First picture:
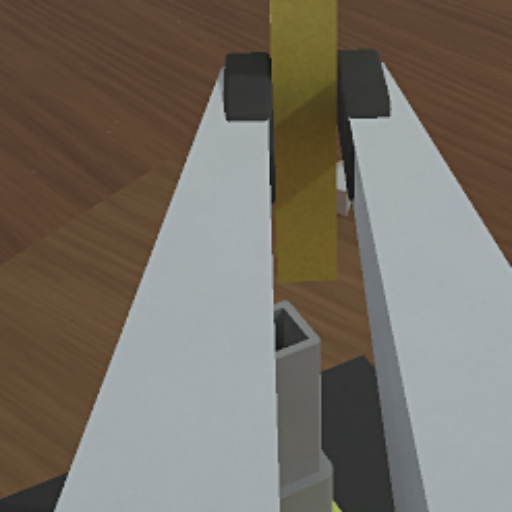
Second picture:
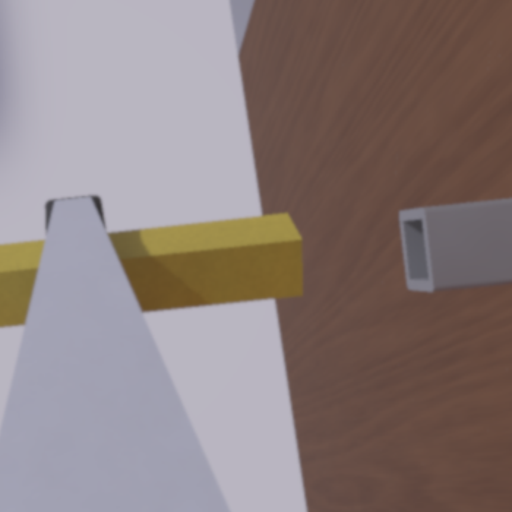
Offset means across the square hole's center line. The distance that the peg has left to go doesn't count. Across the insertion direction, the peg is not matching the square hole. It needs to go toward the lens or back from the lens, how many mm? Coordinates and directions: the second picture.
Back from the lens, 9.1 mm.

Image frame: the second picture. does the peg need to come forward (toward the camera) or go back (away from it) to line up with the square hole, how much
back, 9.1 mm

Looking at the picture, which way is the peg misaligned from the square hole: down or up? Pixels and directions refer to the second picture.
Up

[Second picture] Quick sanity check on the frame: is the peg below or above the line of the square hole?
Above

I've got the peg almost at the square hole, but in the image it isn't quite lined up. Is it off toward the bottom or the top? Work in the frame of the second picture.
top
